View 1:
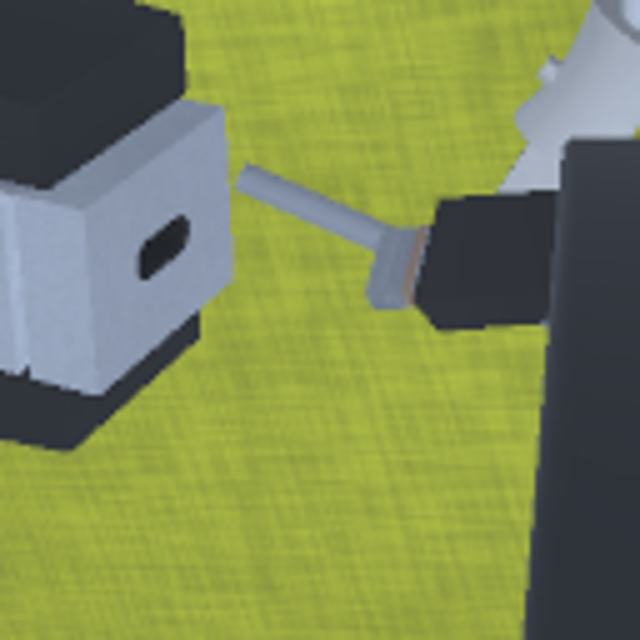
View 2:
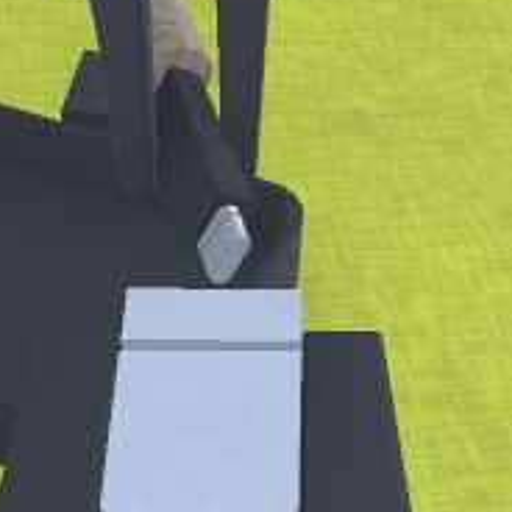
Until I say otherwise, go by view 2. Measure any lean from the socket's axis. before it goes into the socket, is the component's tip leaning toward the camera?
yes
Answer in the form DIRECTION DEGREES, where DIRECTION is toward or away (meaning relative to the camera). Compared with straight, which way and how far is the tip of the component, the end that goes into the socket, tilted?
toward 3
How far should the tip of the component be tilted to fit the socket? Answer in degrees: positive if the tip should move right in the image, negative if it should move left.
-17°
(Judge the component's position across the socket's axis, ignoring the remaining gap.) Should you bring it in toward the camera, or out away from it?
In toward the camera
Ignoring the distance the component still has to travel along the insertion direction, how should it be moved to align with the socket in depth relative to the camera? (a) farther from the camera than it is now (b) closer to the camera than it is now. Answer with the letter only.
b
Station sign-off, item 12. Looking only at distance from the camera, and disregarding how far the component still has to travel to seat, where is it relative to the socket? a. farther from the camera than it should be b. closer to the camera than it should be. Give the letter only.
a
